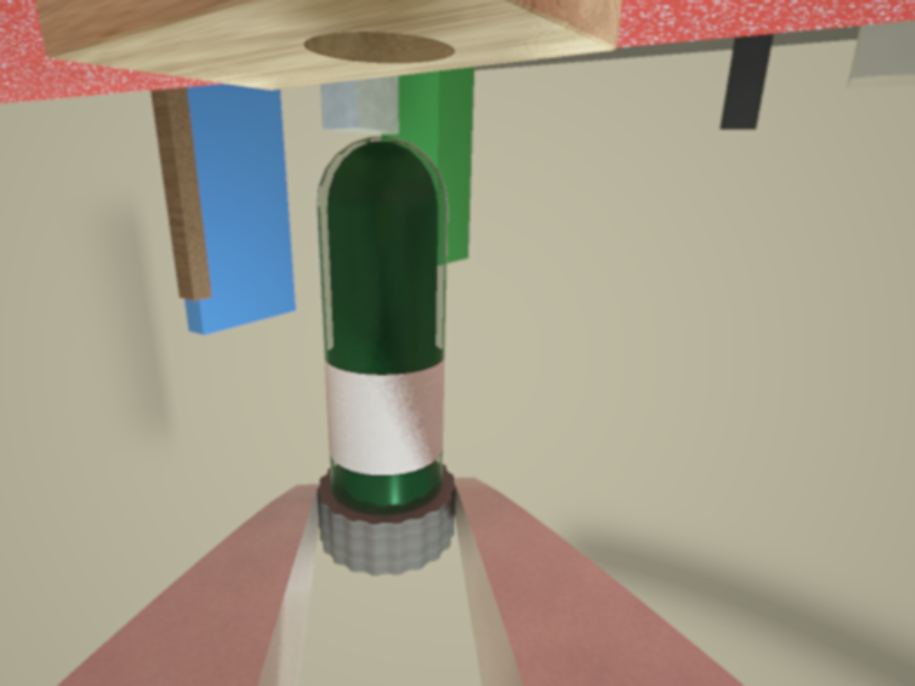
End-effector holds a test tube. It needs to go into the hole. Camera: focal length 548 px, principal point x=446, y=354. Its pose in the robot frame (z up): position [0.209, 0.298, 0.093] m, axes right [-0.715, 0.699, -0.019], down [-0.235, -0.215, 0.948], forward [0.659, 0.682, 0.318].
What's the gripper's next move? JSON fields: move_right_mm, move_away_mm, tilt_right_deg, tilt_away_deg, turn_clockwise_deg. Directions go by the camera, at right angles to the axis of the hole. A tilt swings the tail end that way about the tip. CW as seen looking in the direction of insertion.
{"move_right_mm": 0.0, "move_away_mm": 0.0, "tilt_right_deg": 0, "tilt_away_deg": 0, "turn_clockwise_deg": 0}
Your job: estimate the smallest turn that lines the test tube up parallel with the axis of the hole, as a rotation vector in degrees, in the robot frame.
[0, 0, 0]
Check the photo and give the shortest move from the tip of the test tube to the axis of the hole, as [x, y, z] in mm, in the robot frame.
[0.0, 0.0, 0.0]
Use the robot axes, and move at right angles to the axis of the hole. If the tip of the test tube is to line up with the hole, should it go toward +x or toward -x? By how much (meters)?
0.000 m
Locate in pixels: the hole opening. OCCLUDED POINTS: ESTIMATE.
x=380, y=49
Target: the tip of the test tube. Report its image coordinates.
x=382, y=137
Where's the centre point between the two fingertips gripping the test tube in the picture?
x=387, y=487
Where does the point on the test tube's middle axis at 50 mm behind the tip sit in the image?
x=385, y=385
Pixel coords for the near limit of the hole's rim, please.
x=380, y=32
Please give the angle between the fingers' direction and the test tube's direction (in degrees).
90°
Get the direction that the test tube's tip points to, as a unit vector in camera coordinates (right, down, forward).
[0.02, -0.95, -0.32]
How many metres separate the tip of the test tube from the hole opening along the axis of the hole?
0.015 m
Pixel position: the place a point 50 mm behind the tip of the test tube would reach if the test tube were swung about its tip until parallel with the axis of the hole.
x=386, y=385
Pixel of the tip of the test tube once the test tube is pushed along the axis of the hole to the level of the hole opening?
x=380, y=49
